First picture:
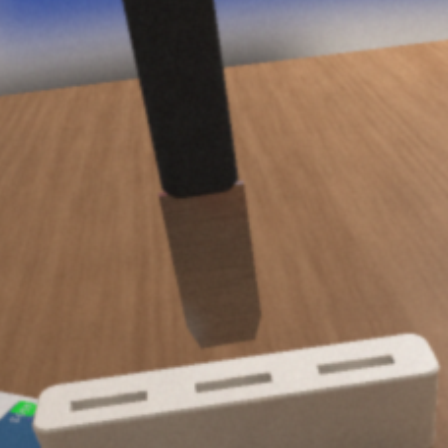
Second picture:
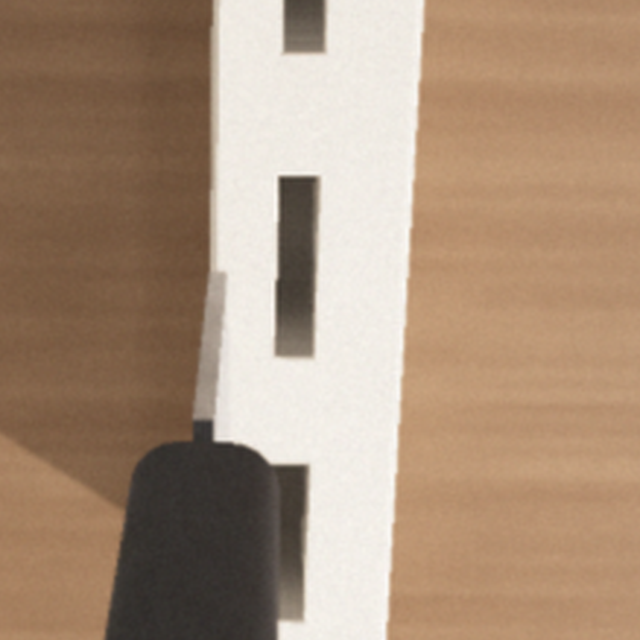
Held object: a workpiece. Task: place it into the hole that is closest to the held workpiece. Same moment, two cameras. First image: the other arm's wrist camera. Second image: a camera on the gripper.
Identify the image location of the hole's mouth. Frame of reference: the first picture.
[233, 382]

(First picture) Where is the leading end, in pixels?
[228, 343]

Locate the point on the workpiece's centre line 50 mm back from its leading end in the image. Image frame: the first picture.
[197, 168]

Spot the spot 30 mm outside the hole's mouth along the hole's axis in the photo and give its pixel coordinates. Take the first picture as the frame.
[218, 297]

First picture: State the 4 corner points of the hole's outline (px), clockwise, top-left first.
[194, 383], [270, 372], [271, 381], [195, 392]

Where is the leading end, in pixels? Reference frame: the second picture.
[222, 334]

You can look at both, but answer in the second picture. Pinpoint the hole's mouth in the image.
[296, 269]

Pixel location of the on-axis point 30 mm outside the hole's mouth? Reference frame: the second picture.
[296, 367]

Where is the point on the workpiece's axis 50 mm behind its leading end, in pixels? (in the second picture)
[204, 547]

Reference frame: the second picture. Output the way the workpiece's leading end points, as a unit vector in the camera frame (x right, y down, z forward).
[0.00, -0.45, 0.89]

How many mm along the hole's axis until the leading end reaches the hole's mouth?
20 mm

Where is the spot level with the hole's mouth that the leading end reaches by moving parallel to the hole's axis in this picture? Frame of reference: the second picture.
[227, 272]

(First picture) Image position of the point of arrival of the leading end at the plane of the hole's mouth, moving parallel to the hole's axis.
[237, 398]

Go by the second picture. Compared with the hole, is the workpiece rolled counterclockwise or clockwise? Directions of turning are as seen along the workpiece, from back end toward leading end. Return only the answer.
Counterclockwise

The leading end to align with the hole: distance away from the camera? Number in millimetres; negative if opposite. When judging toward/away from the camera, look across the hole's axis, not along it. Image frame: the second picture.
-1

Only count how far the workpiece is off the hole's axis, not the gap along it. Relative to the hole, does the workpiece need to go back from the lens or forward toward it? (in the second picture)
Forward toward the lens, 1 mm.
